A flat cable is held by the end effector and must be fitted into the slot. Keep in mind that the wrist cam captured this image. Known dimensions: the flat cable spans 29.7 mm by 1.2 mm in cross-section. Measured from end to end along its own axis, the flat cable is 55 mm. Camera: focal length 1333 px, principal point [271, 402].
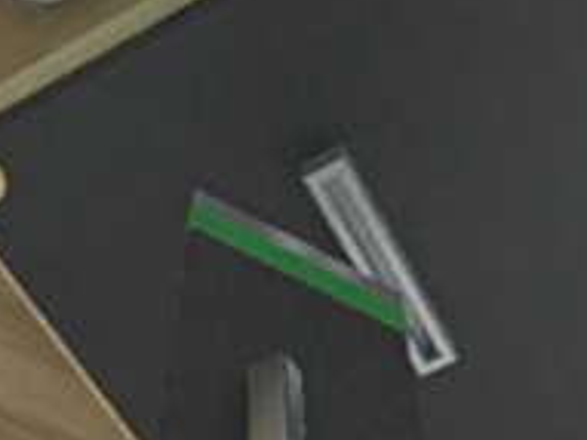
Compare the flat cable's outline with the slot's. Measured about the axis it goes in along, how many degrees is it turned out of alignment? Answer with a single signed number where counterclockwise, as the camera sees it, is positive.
+32 degrees
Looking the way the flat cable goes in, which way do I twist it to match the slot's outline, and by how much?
Clockwise, 32°
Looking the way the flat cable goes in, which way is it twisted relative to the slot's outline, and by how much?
Counterclockwise, 32°
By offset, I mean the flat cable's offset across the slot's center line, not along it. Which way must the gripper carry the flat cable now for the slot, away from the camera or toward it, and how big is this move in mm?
Away from the camera, 9.1 mm.
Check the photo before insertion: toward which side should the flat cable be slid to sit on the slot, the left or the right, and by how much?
The right, 10.4 mm
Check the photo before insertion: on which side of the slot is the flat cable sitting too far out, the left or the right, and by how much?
The left, 10.4 mm
